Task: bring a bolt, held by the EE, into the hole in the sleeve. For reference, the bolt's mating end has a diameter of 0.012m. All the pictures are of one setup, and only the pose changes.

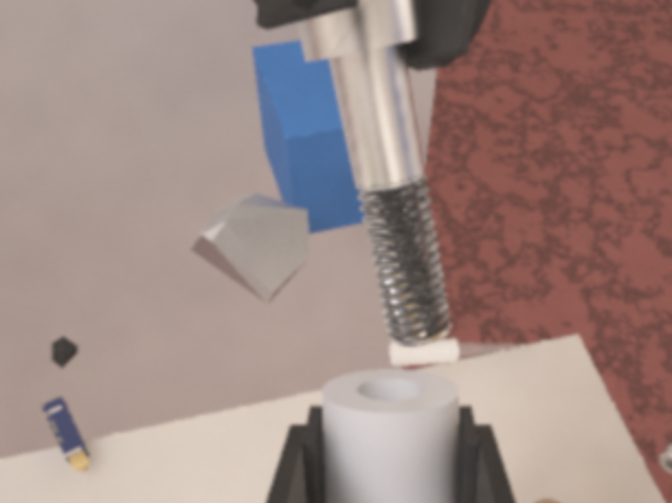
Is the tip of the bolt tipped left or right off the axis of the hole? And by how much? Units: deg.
Right, 11°
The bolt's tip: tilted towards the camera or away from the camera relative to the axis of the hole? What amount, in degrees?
Away, 10°
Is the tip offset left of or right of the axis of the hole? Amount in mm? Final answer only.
Right, 5 mm
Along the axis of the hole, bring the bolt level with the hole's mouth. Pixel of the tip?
(418, 397)
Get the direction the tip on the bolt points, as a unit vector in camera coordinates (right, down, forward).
[0.19, 0.86, 0.47]

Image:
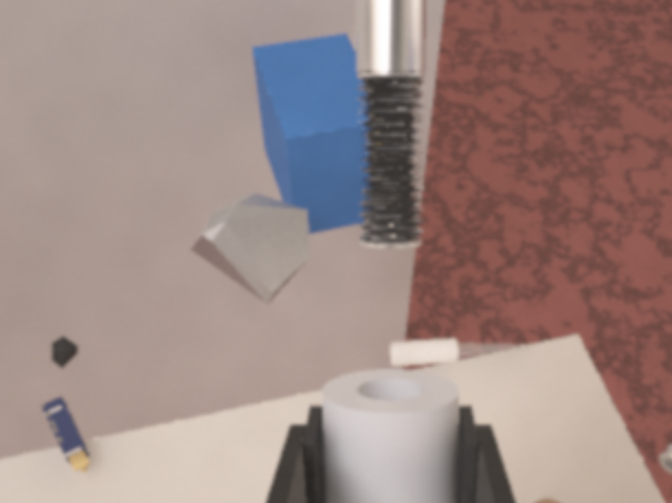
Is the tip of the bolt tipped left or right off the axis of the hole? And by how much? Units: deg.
0°
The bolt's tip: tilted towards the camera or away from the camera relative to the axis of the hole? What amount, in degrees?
0°
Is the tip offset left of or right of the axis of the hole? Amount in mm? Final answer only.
0 mm
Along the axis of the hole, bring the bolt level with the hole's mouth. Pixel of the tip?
(390, 389)
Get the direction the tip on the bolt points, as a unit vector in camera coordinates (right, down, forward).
[0.00, 0.95, 0.32]

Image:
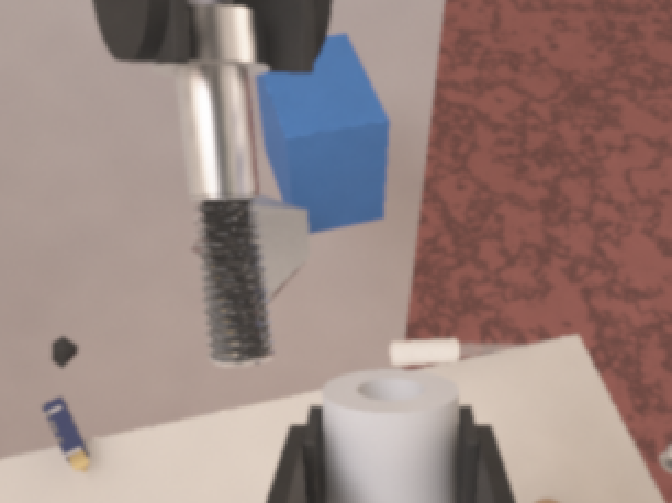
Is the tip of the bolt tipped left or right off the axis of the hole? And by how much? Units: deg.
Right, 2°
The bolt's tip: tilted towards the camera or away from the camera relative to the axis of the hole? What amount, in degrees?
Towards, 3°
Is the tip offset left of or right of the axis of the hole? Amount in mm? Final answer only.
Left, 28 mm
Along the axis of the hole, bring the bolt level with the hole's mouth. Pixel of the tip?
(245, 403)
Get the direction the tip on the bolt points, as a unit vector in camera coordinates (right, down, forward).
[0.04, 0.96, 0.27]

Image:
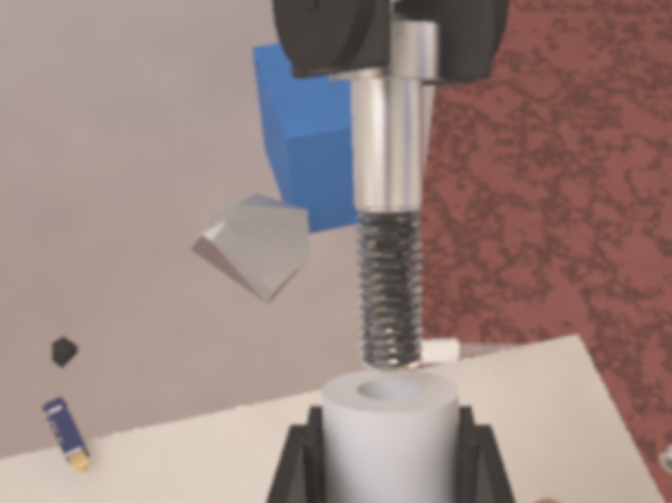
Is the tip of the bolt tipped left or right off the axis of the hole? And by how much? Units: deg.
Right, 1°
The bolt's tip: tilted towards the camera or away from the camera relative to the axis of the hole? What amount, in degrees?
Away, 2°
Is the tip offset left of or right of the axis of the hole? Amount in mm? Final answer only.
0 mm
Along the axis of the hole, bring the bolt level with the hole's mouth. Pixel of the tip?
(391, 397)
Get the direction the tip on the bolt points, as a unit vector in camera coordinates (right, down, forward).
[0.01, 0.94, 0.35]

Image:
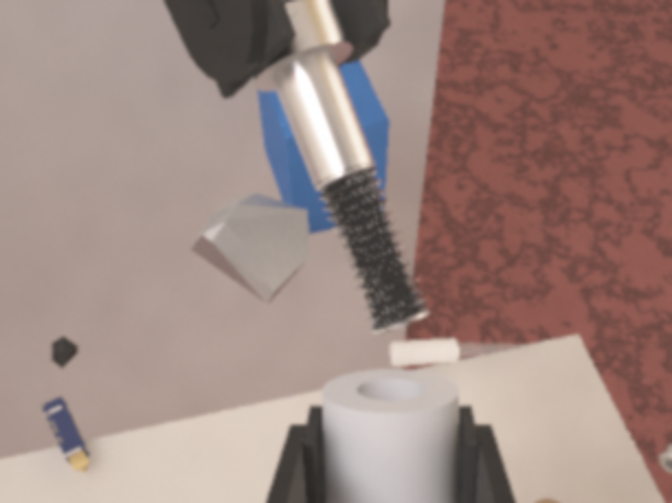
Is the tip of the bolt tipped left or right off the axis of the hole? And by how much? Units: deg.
Right, 21°
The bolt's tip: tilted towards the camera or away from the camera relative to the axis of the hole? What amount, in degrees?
Towards, 8°
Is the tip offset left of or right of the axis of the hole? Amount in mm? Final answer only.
Right, 2 mm
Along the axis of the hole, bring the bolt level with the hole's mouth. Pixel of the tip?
(401, 392)
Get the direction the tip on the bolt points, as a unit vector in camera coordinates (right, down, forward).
[0.36, 0.92, 0.17]

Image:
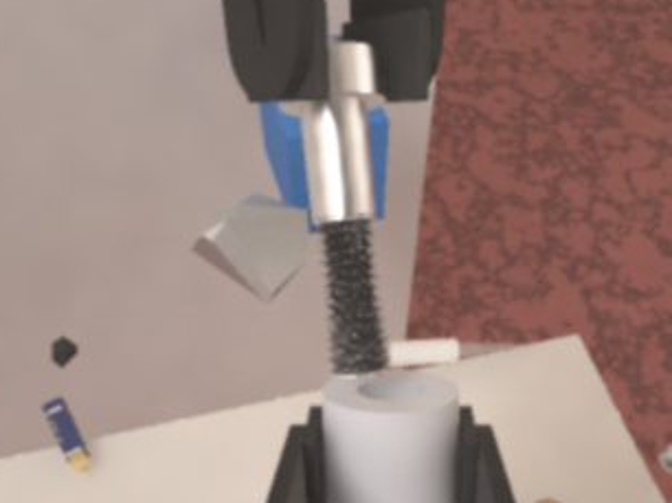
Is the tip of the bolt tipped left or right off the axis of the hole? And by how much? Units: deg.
Right, 5°
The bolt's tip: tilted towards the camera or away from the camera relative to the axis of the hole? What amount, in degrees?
Towards, 9°
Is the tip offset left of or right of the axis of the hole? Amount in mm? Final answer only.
Left, 6 mm
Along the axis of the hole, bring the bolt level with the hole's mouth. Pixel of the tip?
(360, 396)
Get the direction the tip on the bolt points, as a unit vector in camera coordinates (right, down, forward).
[0.09, 0.98, 0.17]

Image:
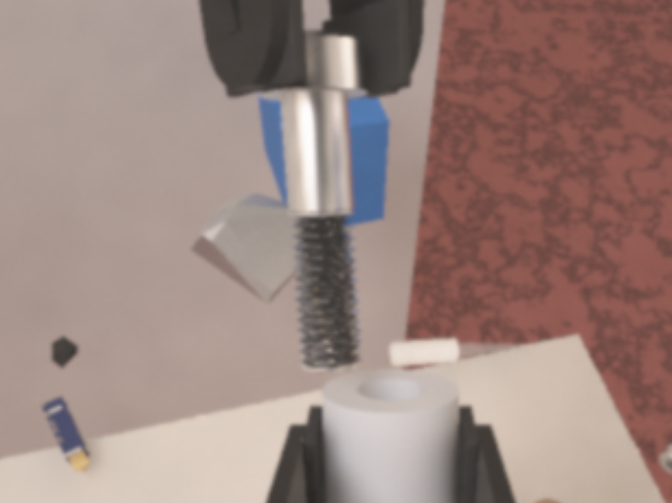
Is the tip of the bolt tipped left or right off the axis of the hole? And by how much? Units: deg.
Right, 2°
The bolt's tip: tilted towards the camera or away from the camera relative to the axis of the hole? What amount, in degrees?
Towards, 3°
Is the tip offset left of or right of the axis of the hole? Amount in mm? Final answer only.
Left, 11 mm
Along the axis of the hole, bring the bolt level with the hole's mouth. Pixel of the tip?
(332, 391)
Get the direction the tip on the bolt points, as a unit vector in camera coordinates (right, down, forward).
[0.04, 0.96, 0.27]

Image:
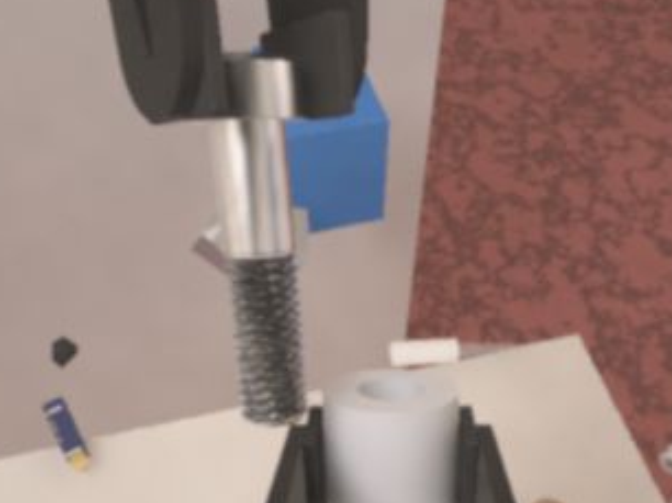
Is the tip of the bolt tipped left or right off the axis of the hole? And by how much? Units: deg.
Right, 2°
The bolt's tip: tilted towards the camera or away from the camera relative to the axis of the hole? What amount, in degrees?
Towards, 1°
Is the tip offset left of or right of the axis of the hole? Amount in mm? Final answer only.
Left, 21 mm
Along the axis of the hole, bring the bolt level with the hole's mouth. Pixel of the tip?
(275, 418)
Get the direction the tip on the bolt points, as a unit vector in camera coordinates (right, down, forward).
[0.04, 0.95, 0.31]
